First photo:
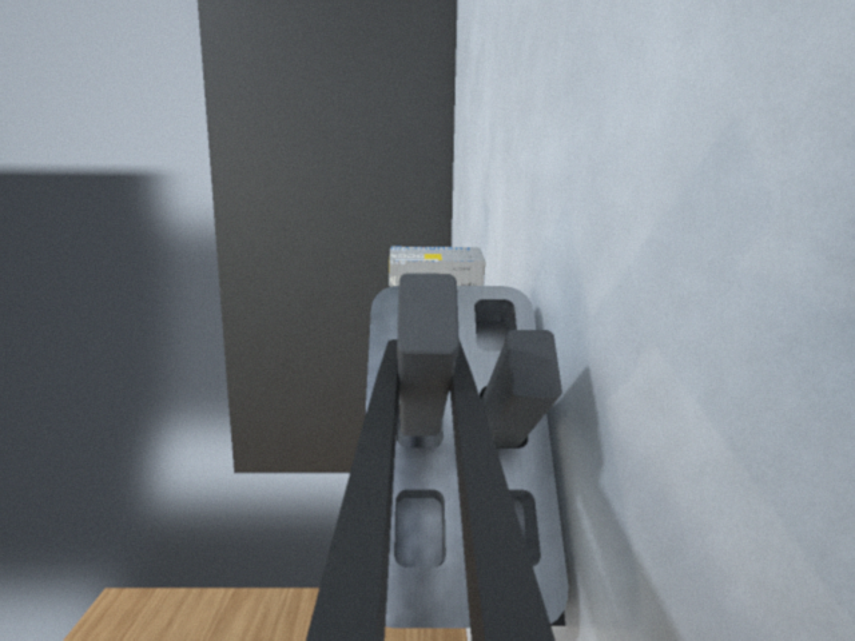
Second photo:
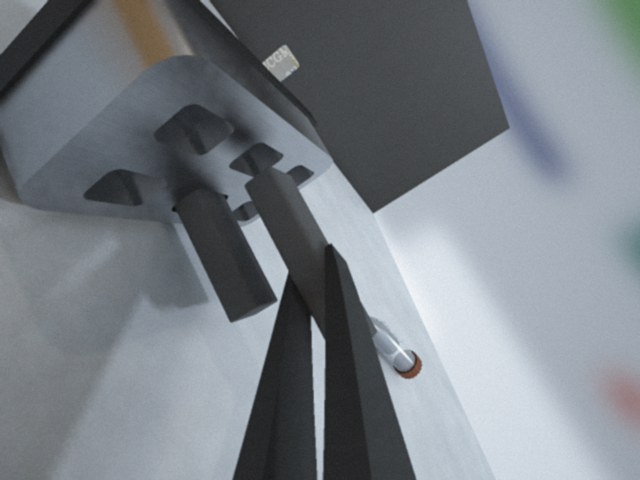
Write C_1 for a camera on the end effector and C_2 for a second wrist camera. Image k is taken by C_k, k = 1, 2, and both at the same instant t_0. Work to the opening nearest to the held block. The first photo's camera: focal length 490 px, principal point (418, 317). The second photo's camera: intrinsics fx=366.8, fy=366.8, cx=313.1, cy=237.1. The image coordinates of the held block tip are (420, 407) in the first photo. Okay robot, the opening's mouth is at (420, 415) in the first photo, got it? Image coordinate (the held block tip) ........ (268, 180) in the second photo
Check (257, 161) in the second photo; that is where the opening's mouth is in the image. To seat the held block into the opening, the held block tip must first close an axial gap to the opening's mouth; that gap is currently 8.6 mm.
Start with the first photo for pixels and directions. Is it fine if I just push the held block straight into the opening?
Yes. It's lined up and straight, so push it straight in.
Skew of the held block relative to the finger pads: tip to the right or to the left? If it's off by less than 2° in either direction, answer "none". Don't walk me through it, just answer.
none
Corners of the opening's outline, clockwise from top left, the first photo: (397, 384), (442, 385), (443, 448), (396, 448)
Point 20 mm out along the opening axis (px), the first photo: (421, 396)
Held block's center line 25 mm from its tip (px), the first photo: (422, 380)
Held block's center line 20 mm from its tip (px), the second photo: (293, 226)
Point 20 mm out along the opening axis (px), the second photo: (282, 206)
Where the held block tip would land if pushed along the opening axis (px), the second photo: (257, 161)
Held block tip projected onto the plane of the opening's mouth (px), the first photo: (420, 415)
